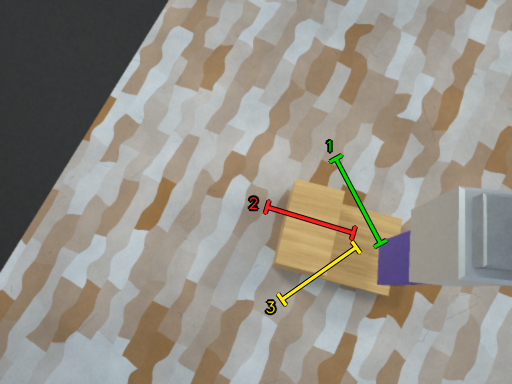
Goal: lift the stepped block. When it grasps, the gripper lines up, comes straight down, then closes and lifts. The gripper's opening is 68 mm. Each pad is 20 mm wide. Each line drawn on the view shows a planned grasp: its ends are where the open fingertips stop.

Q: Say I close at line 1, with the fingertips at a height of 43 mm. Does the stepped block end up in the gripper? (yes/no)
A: no
